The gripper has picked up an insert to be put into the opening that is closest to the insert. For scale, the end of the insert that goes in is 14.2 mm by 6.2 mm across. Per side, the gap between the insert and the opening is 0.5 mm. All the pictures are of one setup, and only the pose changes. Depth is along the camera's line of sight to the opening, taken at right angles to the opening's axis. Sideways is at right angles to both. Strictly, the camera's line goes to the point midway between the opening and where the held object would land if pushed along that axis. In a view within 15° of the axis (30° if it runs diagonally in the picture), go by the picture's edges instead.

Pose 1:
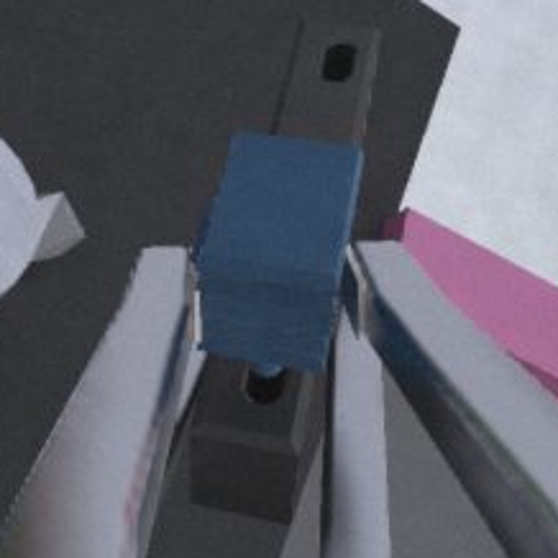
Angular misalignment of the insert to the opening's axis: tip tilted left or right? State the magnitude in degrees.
0°
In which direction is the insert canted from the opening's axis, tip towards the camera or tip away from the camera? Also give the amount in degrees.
0°
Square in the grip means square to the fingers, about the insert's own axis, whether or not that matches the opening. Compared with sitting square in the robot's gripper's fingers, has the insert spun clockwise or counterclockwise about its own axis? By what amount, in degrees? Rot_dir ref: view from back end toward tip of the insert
clockwise, 15°

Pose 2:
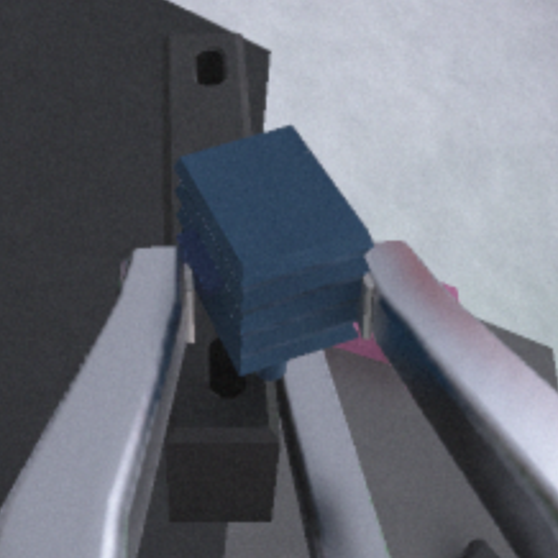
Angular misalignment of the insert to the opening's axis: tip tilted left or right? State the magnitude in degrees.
right, 1°
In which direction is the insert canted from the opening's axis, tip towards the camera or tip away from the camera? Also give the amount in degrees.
0°
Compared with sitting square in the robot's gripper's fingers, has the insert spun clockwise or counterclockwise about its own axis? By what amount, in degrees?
counterclockwise, 20°

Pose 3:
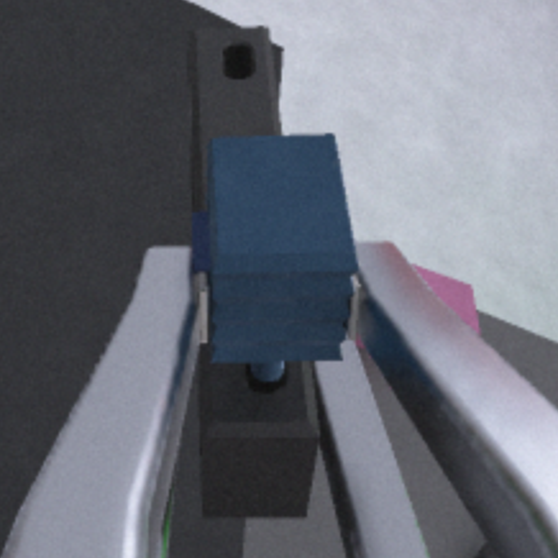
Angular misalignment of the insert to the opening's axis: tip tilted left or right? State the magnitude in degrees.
0°
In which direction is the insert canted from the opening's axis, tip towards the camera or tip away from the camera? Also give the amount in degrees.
0°
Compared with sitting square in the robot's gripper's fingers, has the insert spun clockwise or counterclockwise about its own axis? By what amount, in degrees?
0°

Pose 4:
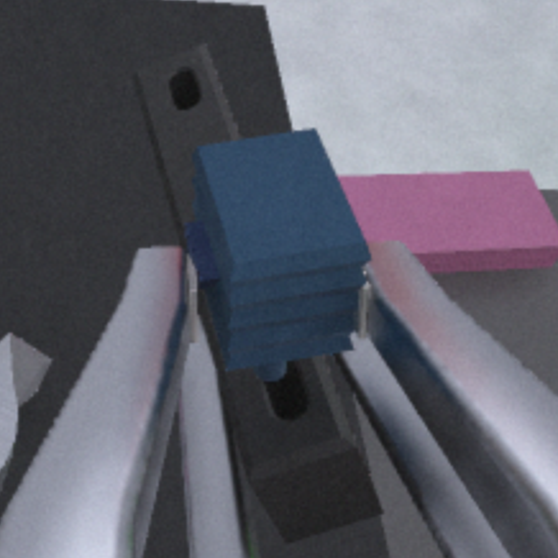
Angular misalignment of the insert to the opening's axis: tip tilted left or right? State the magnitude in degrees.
left, 18°
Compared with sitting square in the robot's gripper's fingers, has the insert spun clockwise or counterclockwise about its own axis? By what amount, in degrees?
counterclockwise, 10°

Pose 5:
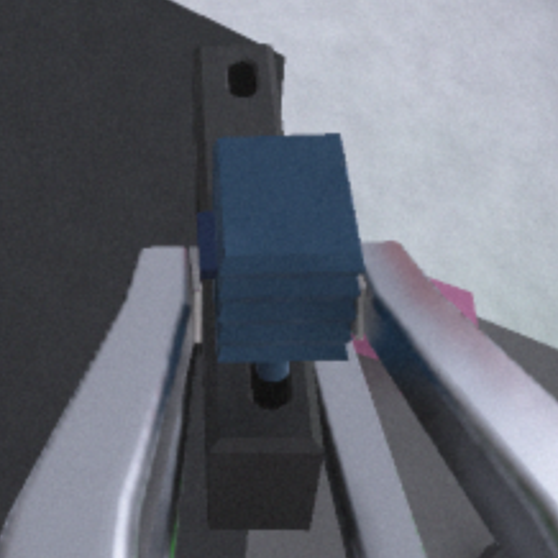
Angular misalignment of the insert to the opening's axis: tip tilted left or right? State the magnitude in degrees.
0°
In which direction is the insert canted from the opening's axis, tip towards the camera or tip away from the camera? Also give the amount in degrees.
0°
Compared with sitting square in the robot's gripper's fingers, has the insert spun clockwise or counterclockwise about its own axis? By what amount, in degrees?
0°

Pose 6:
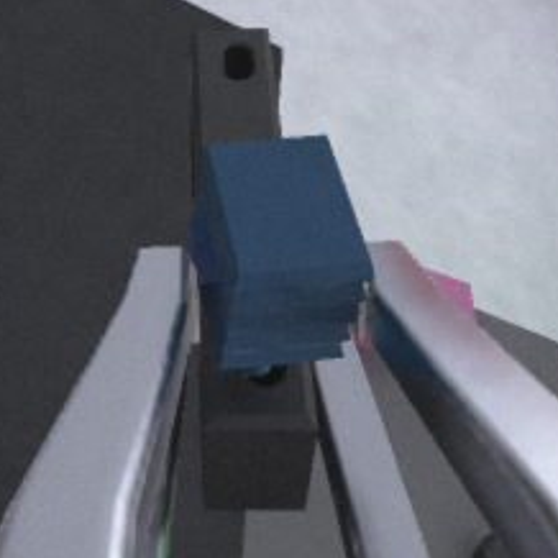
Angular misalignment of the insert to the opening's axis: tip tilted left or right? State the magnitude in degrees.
left, 6°
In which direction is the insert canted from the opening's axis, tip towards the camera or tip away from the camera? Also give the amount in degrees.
away, 4°
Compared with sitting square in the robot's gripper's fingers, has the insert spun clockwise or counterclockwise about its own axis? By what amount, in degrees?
counterclockwise, 9°

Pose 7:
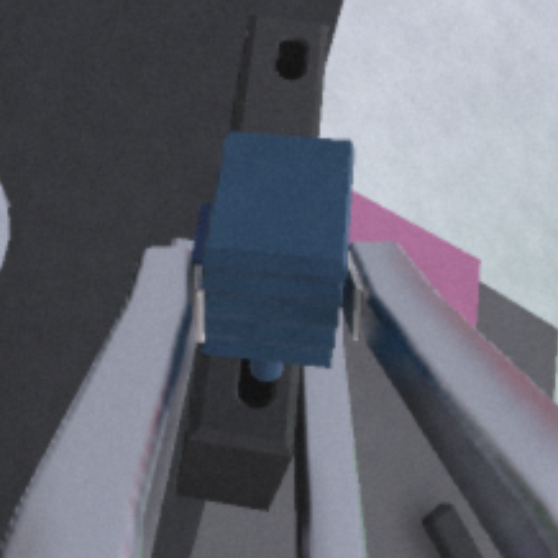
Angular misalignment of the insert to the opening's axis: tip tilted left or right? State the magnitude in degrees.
right, 8°
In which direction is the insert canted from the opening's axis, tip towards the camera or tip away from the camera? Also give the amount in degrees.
towards, 6°
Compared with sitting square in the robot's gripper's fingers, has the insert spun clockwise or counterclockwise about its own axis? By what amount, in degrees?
clockwise, 10°

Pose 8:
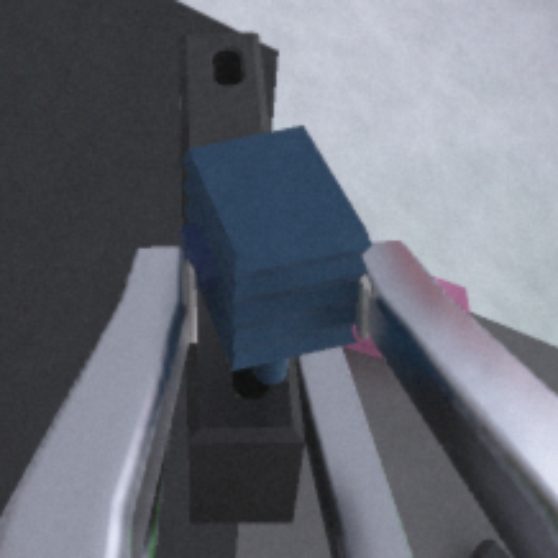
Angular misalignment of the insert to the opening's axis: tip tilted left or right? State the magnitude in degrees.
right, 1°
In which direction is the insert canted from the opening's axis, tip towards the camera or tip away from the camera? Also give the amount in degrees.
towards, 3°
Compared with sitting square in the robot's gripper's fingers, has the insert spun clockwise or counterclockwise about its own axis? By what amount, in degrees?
counterclockwise, 14°
